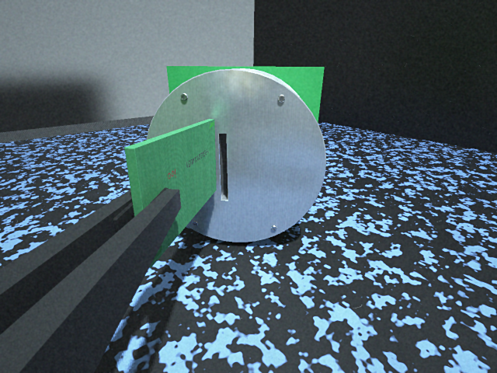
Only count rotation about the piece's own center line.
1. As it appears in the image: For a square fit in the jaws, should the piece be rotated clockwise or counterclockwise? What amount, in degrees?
0°
